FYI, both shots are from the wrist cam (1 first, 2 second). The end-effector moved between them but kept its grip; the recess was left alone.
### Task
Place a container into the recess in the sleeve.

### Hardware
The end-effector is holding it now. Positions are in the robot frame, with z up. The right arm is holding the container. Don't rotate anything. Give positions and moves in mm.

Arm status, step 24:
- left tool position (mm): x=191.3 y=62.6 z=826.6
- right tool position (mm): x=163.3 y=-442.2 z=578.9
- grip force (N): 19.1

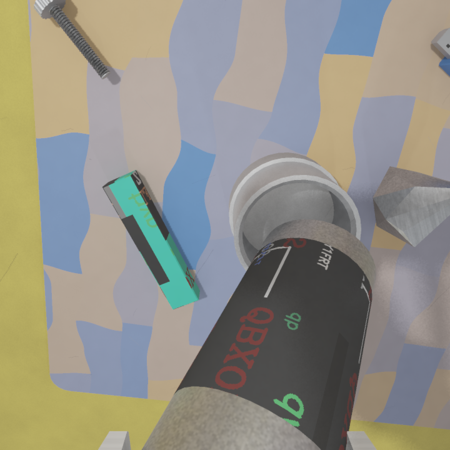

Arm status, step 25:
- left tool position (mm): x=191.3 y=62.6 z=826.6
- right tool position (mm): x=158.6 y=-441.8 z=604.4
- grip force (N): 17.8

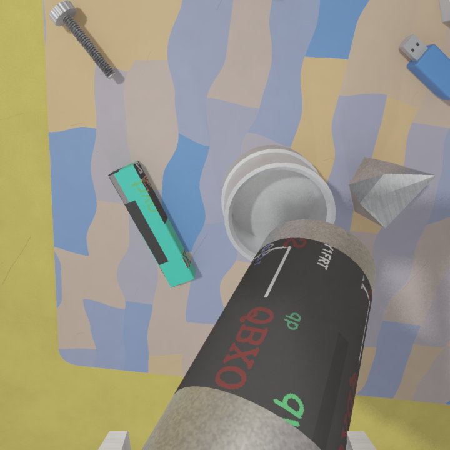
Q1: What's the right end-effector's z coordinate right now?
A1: 604.4 mm

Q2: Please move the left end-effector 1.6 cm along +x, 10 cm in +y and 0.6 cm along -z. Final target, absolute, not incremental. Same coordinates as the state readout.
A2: x=207.3 y=162.6 z=820.6
